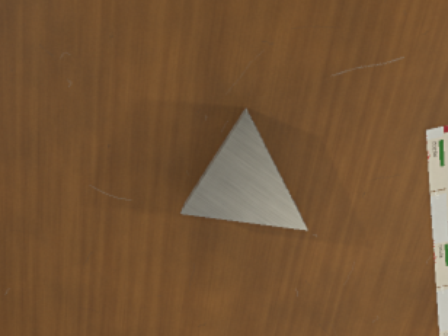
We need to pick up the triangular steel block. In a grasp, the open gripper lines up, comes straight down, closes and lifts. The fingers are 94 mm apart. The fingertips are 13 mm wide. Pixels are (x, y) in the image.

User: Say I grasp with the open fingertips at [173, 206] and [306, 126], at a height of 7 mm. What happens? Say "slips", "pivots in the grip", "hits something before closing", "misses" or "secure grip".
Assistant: secure grip
